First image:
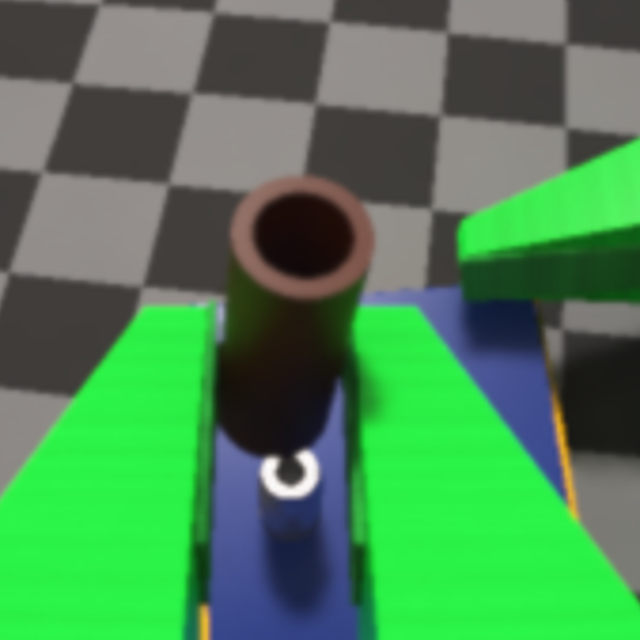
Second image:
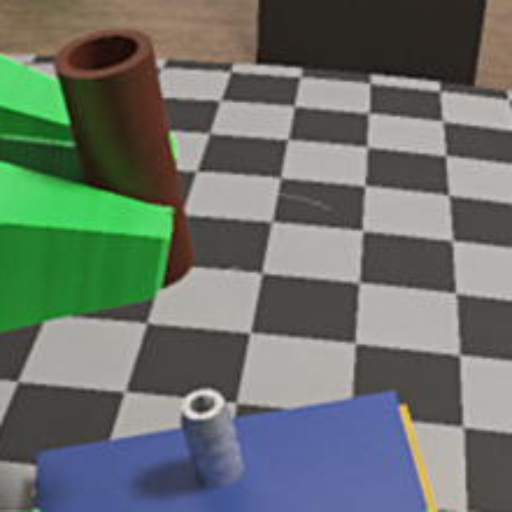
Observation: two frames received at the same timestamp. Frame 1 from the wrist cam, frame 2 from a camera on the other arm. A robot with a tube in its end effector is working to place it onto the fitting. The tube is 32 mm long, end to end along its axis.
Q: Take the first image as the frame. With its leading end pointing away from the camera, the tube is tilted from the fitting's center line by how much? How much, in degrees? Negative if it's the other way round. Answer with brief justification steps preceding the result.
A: Leading end at (272, 408)
30 mm back along its center line: (301, 247)
If it were straight, that would be at (270, 257)
The difference has a component of 10.7 px away from the camera
At about 10.97 px/mm, that's 10.7 / 10.97 = 1.0 mm
Its rear end leans asin(1.0 / 30) = 2° that way, so its leading end points toward the camera
Answer: -2
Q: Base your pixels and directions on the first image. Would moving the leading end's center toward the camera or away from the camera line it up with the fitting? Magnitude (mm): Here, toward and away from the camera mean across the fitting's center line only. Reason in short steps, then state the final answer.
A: The first image: leading end at (272, 408), fitting at (290, 472)
The second image: leading end at (151, 264), fitting at (202, 404)
Let g be the gap along the axis, d the offset away from the first image's camera, and s the offset to the right in the first image
s ≈ -1.9 mm
In the first image it looks 6.2 mm out along the axis: 0.36 g + 0.93 d + 0.02 s = 6.2
In the second image it looks 19.3 mm out along the axis: 0.74 g - 0.12 d - 0.66 s = 19.3
Solving: g = 24.0 mm, d = -2.6 mm
Answer: 2.6 mm away
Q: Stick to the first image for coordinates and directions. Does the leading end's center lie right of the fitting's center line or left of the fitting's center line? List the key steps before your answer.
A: Leading end at (272, 408), fitting at (290, 472)
Gap along the axis ≈ 24.0 mm
Pushed straight on, it lands at (273, 492)
Its miss has a component of 17.0 px left
Scale that way ≈ 8.83 px/mm
Offset = 17.0 / 8.83 = 1.9 mm
Answer: Left
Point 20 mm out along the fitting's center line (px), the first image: (291, 401)
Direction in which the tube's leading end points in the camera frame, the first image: [-0.08, 0.53, 0.84]
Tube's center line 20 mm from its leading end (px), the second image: (122, 138)
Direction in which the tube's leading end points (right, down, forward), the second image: [0.12, 0.62, 0.78]
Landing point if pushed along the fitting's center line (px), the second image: (185, 397)
